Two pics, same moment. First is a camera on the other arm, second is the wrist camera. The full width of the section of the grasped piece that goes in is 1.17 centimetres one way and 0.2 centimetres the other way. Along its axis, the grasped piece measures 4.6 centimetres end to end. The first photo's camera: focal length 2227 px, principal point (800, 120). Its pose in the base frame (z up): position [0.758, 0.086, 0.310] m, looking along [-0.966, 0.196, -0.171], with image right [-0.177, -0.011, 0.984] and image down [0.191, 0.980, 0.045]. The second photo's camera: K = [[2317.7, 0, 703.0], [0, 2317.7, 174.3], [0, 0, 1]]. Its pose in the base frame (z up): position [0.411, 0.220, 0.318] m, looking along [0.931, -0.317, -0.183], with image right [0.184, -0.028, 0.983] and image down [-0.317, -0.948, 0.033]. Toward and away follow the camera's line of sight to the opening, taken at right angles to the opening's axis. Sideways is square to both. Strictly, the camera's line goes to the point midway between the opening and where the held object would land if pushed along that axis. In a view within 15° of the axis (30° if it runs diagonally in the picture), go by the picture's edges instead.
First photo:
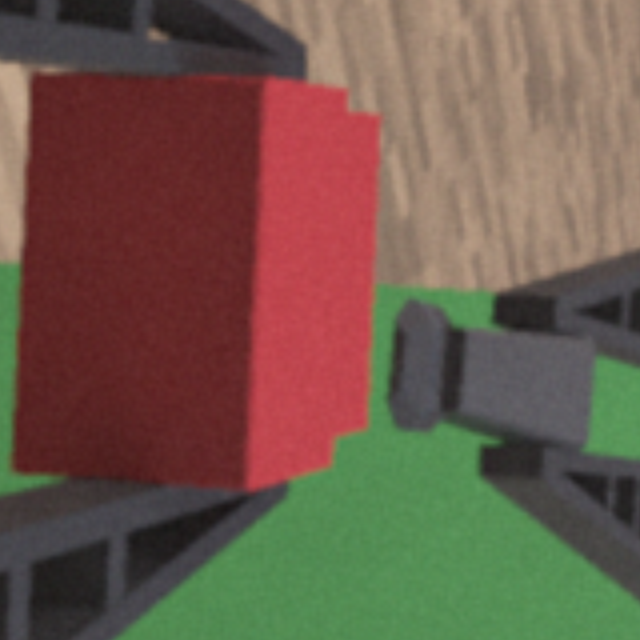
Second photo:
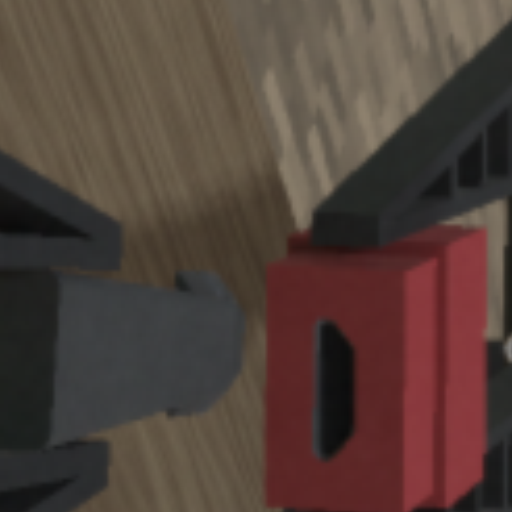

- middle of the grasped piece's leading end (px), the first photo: (397, 360)
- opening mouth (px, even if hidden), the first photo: (287, 266)
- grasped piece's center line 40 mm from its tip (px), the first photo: (534, 389)
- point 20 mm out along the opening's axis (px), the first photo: (384, 259)
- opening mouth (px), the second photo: (334, 390)
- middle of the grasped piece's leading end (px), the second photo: (236, 341)
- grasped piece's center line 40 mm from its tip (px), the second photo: (26, 355)
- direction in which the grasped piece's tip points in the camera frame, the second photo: [0.16, 0.05, 0.99]
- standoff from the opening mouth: 25 mm
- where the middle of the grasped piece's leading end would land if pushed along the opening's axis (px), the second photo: (332, 298)
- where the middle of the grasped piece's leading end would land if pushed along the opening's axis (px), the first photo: (278, 384)
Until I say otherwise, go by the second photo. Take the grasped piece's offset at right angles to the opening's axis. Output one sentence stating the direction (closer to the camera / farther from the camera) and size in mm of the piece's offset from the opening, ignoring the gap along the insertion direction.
The piece is 4 mm closer to the camera.
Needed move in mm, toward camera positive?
-4 mm
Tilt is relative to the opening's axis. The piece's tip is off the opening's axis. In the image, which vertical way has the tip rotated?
Down
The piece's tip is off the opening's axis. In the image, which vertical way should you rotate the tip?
Up
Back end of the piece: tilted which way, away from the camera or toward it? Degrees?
Toward the camera, 4°
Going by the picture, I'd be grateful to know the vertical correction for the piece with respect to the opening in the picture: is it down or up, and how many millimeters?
Down, 8 mm
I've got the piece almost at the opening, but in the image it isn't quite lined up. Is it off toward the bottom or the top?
top
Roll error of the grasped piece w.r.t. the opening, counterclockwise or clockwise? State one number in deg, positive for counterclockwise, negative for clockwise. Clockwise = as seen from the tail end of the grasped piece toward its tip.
0
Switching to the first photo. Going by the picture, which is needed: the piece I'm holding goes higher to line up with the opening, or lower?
higher
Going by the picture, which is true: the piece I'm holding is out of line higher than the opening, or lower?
lower
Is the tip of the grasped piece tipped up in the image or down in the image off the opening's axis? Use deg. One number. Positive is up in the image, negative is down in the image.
8
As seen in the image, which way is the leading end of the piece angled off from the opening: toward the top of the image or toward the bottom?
top
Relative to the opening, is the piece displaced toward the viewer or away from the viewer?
Away from the viewer
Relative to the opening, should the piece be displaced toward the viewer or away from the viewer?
Toward the viewer
